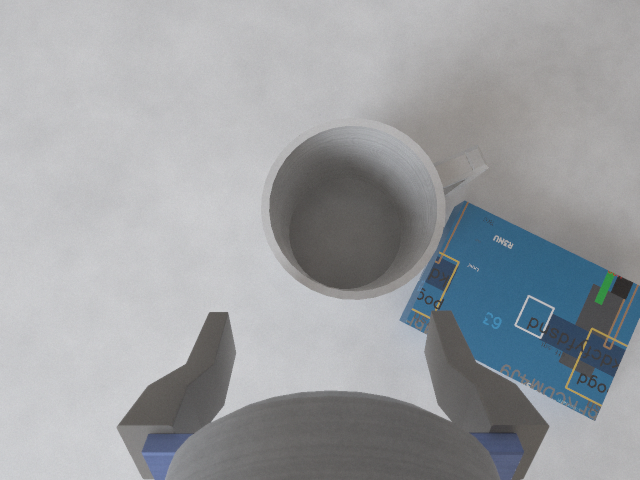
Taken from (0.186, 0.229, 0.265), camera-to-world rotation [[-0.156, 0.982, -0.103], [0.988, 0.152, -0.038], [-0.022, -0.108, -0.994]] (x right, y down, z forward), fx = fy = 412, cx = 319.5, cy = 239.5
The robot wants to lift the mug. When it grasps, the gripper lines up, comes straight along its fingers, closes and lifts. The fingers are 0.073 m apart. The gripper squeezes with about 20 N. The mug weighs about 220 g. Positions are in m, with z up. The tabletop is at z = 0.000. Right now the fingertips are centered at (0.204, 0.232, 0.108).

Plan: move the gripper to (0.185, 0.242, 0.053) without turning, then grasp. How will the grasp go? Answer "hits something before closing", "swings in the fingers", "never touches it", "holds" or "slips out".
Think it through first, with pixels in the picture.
Open fingertips: (282, 287) and (426, 285)
Their height above the table: 0.053 m
Way in: clear.
The fingers overlap it by 0.021 m from their tips.
They meet a corner or a slope.
That's too steep for friction to hold.
Answer: slips out

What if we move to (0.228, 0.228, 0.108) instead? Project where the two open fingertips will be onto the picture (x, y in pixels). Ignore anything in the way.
(211, 397) and (409, 396)

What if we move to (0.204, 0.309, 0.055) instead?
(409, 346) and (558, 345)

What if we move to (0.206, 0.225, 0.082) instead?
(230, 330) and (397, 329)

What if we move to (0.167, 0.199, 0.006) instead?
(228, 248) and (343, 246)

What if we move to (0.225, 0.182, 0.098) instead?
(105, 363) and (288, 362)

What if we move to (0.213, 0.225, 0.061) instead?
(237, 338) and (388, 337)

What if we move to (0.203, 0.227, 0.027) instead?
(257, 313) and (385, 312)

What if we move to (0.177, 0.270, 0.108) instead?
(344, 278) and (538, 276)
